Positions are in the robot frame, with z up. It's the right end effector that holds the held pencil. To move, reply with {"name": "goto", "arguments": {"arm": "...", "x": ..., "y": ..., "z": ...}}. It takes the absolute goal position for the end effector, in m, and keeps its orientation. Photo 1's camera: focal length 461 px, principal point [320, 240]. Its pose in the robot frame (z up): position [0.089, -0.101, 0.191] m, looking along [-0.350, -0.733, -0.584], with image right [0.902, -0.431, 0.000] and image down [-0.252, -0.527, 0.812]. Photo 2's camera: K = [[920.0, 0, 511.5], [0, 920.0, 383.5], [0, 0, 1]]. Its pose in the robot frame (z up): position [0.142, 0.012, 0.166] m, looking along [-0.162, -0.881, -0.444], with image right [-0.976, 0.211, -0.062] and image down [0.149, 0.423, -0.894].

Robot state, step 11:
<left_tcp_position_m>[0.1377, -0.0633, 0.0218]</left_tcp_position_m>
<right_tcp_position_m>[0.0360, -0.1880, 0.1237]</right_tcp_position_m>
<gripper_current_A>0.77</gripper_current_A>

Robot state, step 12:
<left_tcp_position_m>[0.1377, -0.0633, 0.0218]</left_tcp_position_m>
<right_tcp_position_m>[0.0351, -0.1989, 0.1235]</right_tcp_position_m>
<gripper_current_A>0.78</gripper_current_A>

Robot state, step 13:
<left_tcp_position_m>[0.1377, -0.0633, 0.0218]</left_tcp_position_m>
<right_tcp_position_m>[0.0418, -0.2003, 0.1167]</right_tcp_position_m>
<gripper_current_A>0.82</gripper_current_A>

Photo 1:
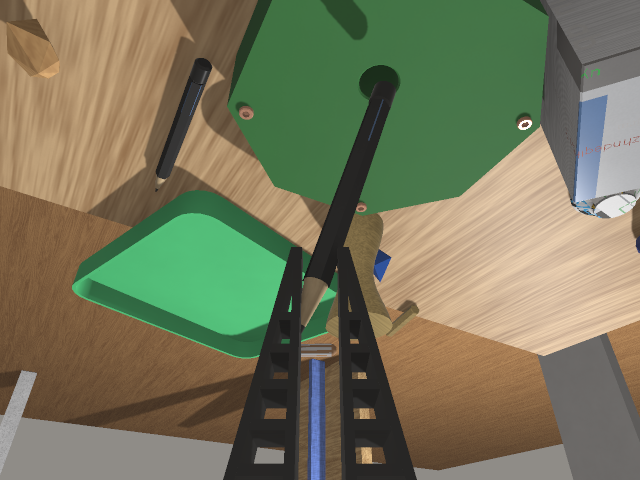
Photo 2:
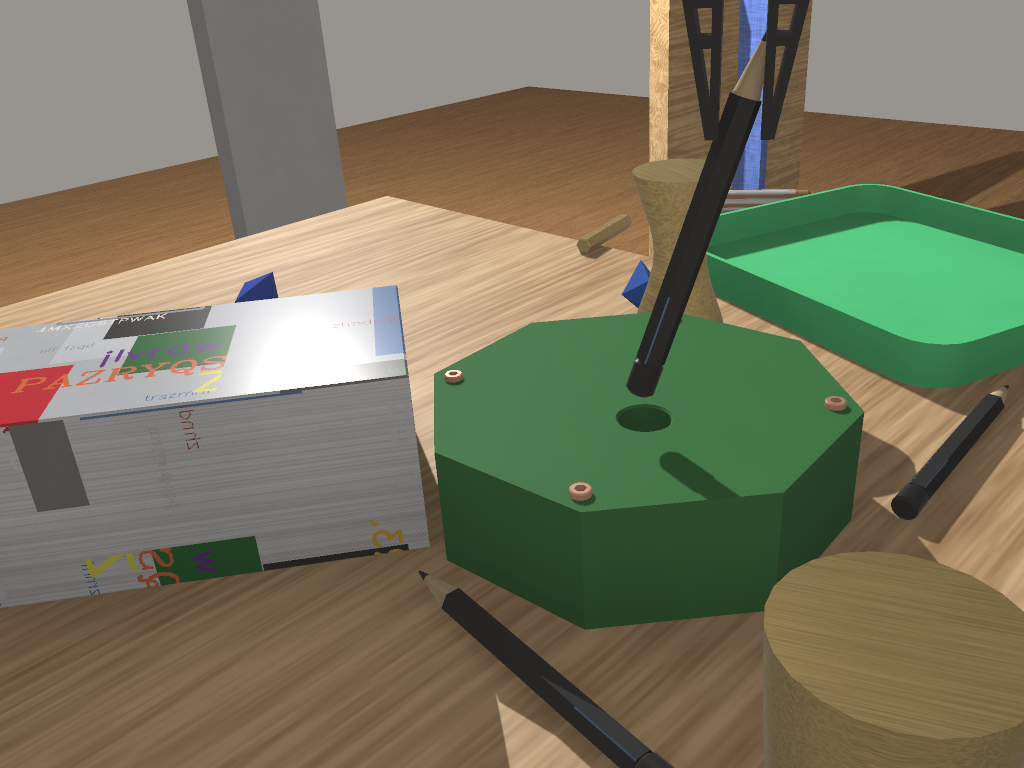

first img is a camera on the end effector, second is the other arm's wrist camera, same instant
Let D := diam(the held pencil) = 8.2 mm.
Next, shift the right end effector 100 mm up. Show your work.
Now at [0.0418, -0.2003, 0.1167]
Move by [0.0000, 0.0000, 0.1000]
x: 0.0418 + 0.0000 = 0.0418
y: -0.2003 + 0.0000 = -0.2003
z: 0.1167 + 0.1000 = 0.2167
So: {"name": "goto", "arguments": {"arm": "right", "x": 0.0418, "y": -0.2003, "z": 0.2167}}

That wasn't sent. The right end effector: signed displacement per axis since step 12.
[0.0067, -0.0014, -0.0068]

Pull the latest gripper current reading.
0.82 A
